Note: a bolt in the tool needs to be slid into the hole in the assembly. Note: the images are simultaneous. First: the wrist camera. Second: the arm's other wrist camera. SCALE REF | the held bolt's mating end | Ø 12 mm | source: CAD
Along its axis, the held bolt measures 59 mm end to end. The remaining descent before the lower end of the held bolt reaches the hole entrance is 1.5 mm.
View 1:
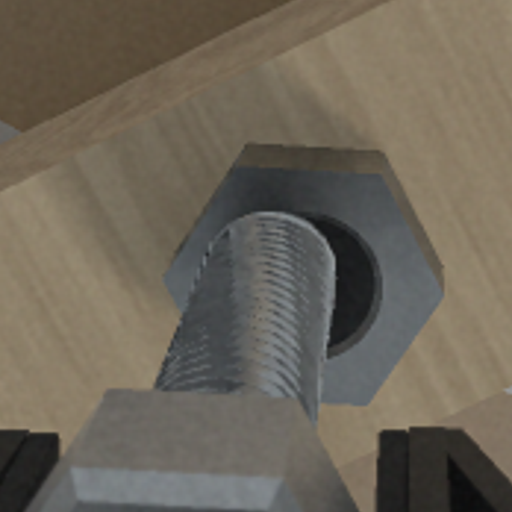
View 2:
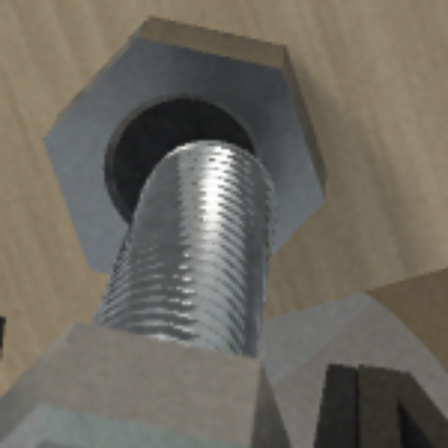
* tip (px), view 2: [210, 202]
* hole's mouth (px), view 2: [184, 170]
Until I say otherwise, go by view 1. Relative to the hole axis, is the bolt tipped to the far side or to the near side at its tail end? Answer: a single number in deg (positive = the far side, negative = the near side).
0
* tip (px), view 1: [271, 272]
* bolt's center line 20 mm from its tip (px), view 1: [247, 360]
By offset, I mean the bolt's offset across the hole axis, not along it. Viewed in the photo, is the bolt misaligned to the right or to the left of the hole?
Left
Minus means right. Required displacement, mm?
-3 mm
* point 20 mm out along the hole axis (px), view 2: [155, 257]
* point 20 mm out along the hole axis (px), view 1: [285, 377]
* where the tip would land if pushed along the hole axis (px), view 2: [212, 196]
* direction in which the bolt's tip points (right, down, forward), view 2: [-0.01, -0.20, 0.98]
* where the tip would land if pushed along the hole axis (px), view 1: [272, 267]
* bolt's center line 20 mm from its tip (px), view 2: [186, 295]
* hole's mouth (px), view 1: [303, 288]
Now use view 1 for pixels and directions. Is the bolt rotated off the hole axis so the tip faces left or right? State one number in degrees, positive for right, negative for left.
0
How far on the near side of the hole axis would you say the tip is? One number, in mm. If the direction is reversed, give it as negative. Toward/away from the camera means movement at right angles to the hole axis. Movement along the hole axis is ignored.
1
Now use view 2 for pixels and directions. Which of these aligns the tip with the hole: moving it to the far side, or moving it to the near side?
near side
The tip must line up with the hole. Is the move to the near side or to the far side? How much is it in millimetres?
near side, 2 mm
